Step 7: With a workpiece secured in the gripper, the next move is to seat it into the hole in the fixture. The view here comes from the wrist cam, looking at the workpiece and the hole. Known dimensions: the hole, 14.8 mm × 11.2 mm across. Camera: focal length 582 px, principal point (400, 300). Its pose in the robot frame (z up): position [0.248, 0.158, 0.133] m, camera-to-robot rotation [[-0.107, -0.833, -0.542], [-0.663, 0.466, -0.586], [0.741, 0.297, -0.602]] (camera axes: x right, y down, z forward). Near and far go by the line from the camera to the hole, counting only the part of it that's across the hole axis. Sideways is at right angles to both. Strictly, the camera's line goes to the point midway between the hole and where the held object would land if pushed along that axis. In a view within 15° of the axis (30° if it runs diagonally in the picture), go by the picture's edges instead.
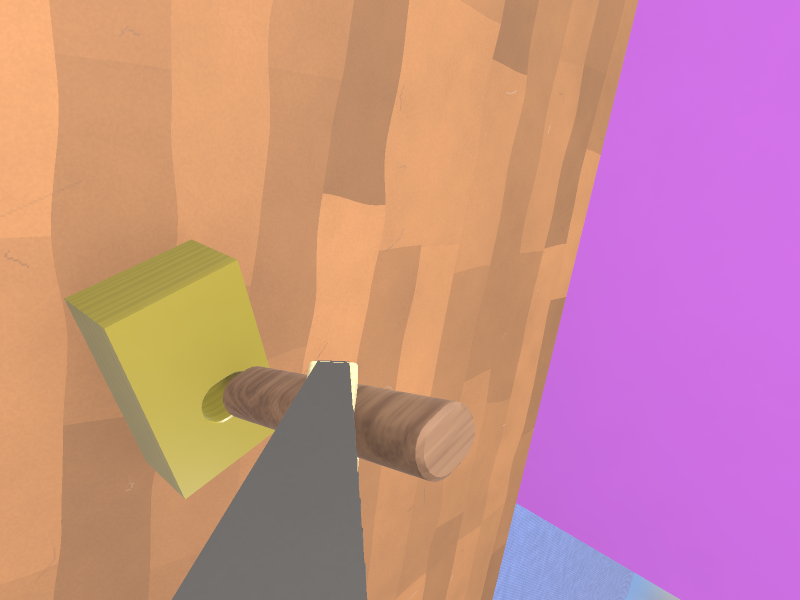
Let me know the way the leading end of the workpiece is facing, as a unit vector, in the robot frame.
[-0.33, 0.01, -0.94]
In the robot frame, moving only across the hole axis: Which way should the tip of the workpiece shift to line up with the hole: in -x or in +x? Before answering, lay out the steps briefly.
Move down in the image ≈ 3.7 mm, along [-0.45, 0.89, 0.00]
Move away from the camera ≈ 1.6 mm, along [-0.89, -0.45, 0.00]
x: 3.7 × -0.45 + 1.6 × -0.89 = -3.1 mm
Answer: -x
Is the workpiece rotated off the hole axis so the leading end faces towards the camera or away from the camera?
away
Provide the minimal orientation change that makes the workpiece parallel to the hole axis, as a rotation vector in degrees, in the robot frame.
[0, -19, 0]
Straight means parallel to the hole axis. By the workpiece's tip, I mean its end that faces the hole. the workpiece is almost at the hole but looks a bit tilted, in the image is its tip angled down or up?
its tip is angled down.
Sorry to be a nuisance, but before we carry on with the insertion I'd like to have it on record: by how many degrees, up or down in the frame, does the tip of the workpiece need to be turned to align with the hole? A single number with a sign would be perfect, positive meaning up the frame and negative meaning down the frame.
+9°
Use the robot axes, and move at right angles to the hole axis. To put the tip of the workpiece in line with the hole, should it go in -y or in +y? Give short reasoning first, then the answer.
Move down in the image ≈ 3.7 mm, along [-0.45, 0.89, 0.00]
Move away from the camera ≈ 1.6 mm, along [-0.89, -0.45, 0.00]
y: 3.7 × 0.89 + 1.6 × -0.45 = 2.6 mm
Answer: +y
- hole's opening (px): (229, 397)
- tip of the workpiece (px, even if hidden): (247, 391)
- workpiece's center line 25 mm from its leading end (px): (303, 405)
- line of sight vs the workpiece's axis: 29°
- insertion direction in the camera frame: [-0.74, -0.30, 0.60]
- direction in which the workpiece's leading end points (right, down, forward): [-0.67, 0.00, 0.74]
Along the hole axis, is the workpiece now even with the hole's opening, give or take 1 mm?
no
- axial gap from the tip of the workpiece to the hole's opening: 5.6 mm
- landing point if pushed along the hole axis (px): (234, 382)
